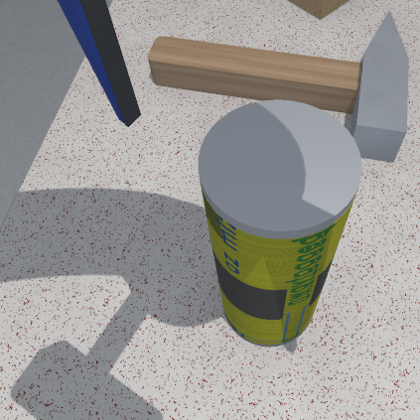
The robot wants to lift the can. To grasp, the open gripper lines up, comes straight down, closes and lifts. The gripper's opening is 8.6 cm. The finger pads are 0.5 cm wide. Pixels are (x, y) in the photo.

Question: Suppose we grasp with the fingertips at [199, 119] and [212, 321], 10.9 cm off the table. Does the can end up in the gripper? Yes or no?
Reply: No
